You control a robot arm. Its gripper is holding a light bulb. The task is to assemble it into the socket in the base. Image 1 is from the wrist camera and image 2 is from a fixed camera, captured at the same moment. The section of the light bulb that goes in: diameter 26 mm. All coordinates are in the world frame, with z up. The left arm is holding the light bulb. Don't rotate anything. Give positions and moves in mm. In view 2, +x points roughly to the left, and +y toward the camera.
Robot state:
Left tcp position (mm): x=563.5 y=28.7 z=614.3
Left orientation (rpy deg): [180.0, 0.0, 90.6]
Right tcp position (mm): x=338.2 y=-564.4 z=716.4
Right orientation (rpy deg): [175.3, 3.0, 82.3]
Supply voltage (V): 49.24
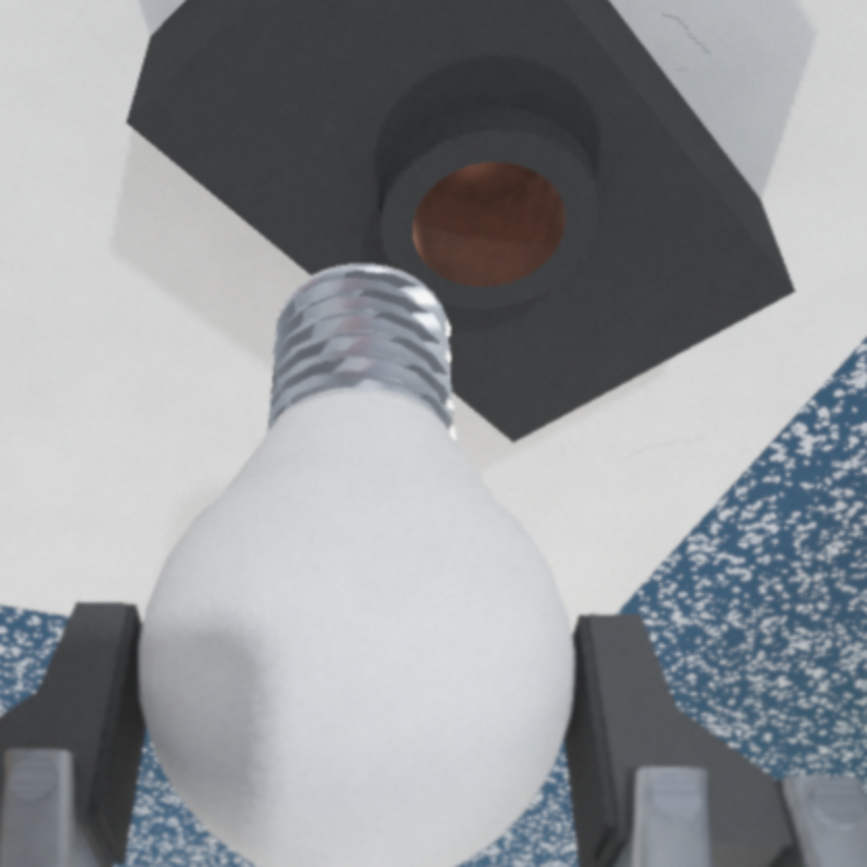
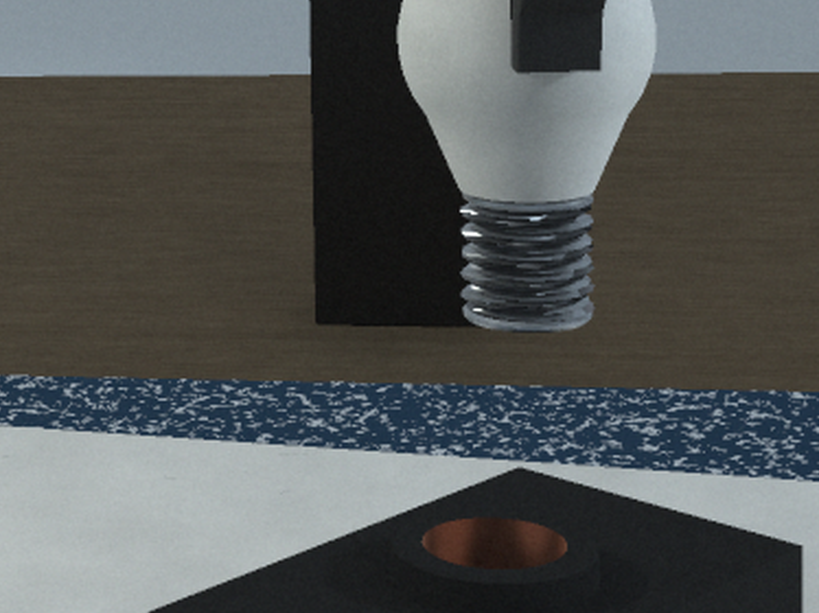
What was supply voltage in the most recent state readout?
49.24 V
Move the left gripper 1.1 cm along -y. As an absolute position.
x=563.5 y=17.7 z=614.3
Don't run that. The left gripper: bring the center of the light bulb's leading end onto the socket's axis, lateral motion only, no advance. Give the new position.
x=573.6 y=51.0 z=614.3
